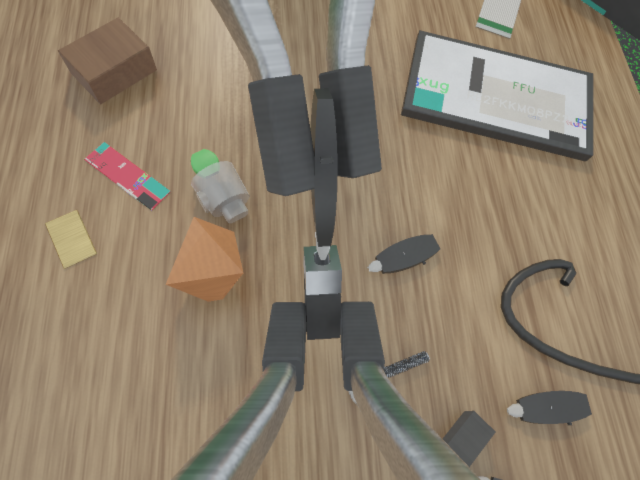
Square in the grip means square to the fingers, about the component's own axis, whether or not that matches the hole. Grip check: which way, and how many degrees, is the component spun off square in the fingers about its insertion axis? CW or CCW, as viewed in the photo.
CW 27°

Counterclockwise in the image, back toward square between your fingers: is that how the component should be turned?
Yes
